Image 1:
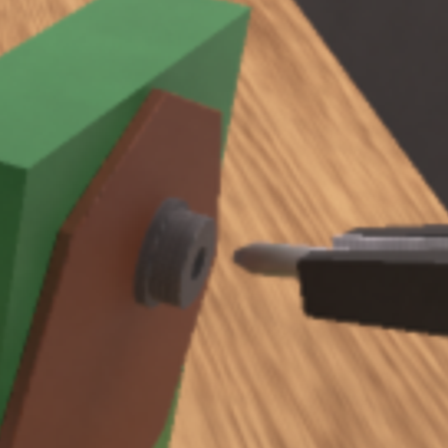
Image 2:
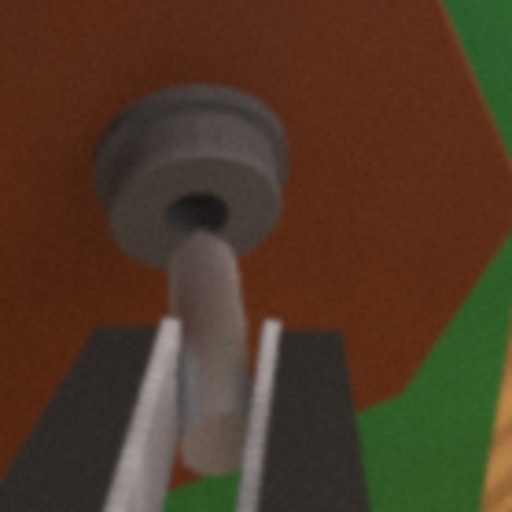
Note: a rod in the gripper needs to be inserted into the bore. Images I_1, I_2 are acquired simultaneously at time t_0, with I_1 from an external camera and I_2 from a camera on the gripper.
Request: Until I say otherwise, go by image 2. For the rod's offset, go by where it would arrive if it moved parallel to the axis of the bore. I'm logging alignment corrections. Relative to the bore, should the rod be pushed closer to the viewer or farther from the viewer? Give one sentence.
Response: It should be pushed farther from the viewer.
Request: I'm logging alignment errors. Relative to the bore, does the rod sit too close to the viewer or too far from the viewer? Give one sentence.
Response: It sits too close to the viewer.
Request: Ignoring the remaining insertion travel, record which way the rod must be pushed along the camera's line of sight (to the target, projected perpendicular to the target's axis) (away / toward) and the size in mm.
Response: Away, 4 mm
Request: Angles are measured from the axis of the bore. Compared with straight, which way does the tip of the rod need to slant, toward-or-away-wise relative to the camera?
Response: Toward the camera
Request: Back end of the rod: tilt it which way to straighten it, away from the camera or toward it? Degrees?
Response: Away from the camera, 12°
